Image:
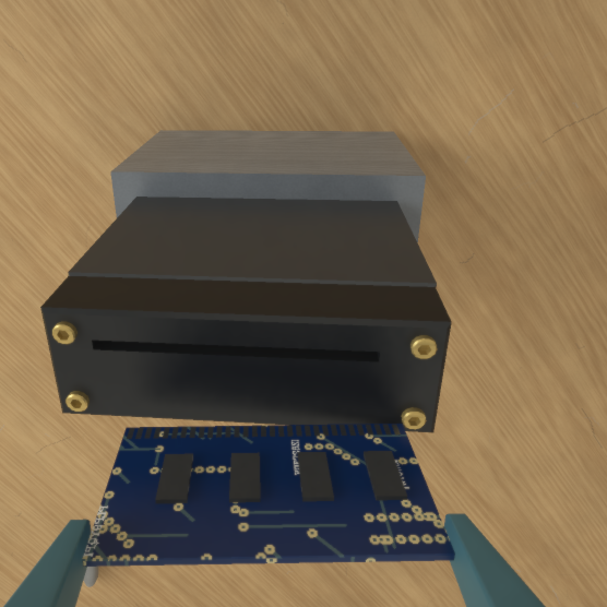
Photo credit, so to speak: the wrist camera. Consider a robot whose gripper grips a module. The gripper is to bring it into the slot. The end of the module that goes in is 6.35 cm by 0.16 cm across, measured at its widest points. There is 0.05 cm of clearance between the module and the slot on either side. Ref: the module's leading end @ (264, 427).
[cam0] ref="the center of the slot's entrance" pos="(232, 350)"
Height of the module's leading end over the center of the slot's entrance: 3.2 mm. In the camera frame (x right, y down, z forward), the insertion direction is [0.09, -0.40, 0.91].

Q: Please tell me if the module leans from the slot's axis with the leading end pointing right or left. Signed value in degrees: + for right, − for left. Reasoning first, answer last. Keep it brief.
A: Leading end at (264, 427)
30 mm back along its center line: (268, 542)
If it were straight, that would be at (252, 550)
The difference has a component of 14.7 px right
At about 5.65 px/mm, that's 14.7 / 5.65 = 2.6 mm
Its tail end leans asin(2.6 / 30) = 5° that way, so its leading end points left
=> -5

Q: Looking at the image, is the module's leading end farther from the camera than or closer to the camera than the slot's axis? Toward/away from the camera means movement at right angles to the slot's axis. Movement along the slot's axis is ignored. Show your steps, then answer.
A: Leading end at (264, 427), slot at (232, 350)
Gap along the axis ≈ 3.2 mm
Pushed straight in, it lands at (265, 417)
Its miss has a component of 60.8 px farther from the camera
Scale that way ≈ 3.47 px/mm
Offset = 60.8 / 3.47 = 17.5 mm
=> farther

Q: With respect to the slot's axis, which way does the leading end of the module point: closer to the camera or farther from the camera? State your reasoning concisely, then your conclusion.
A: If it were straight, the module would be seen about 44° from end-on
It's seen about 40° from end-on
Its tail end leans 44 - 40 = 4° closer to the camera, so its leading end points farther from the camera
=> farther
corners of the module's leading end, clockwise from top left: (131, 426), (397, 422), (396, 428), (131, 432)
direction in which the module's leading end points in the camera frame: [-0.01, -0.34, 0.94]
